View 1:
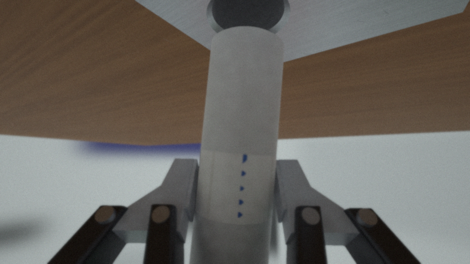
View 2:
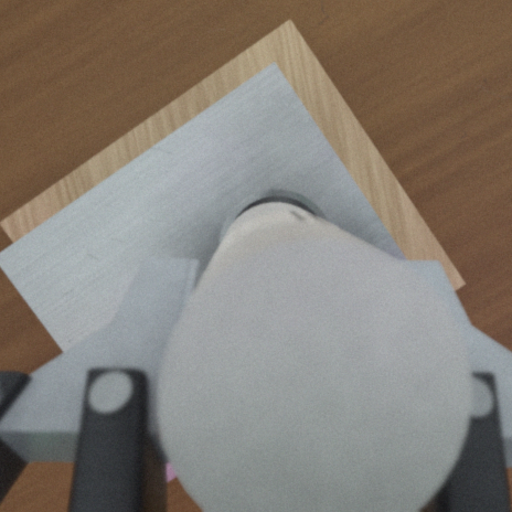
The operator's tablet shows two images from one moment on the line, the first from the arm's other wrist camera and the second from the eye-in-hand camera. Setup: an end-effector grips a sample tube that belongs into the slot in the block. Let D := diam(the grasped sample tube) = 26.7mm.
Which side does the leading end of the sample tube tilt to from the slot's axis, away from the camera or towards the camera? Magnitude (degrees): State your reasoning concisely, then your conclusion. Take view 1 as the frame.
If it were straight, the sample tube would be seen about 59° from end-on
It's seen about 62° from end-on
Its tail end leans 62 - 59 = 3° away from the camera, so its leading end points towards the camera
=> 3° towards
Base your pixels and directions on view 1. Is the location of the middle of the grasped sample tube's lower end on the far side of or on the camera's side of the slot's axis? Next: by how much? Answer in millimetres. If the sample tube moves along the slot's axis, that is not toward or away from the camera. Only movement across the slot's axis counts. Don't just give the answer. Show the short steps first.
Leading end at (247, 45), slot at (247, 17)
Gap along the axis ≈ 11.3 mm
Pushed straight in, it lands at (247, 17)
Its miss has a component of 0.2 px towards the camera
Scale that way ≈ 1.83 px/mm
Offset = 0.2 / 1.83 = 0.1 mm
=> 0.1 mm to the camera's side
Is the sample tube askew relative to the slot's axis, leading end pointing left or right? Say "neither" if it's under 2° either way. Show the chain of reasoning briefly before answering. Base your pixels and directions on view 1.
Leading end at (247, 45)
50 mm back along its center line: (235, 181)
If it were straight, that would be at (247, 183)
The difference has a component of 12.1 px left
At about 2.9 px/mm, that's 12.1 / 2.9 = 4.2 mm
Its tail end leans asin(4.2 / 50) = 5° that way, so its leading end points right
=> Right
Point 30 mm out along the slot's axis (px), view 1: (247, 94)
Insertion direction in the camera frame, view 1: [0.01, -0.99, 0.14]
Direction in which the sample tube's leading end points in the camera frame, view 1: [0.09, -0.99, 0.07]
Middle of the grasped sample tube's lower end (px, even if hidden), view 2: (275, 256)
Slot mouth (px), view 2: (276, 246)
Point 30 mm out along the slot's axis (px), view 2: (272, 274)
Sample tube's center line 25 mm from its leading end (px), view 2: (281, 275)
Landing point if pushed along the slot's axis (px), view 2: (276, 247)
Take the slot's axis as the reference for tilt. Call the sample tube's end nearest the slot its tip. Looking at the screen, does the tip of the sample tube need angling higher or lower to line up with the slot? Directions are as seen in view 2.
Higher
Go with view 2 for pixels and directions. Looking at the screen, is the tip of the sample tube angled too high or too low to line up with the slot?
Too low
